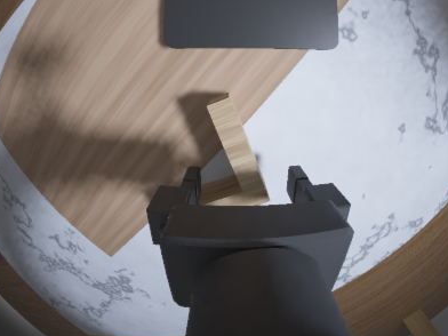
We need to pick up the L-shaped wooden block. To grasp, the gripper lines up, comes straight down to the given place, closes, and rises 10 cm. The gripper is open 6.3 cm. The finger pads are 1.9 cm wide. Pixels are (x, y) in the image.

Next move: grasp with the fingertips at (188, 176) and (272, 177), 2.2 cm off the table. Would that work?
Yes
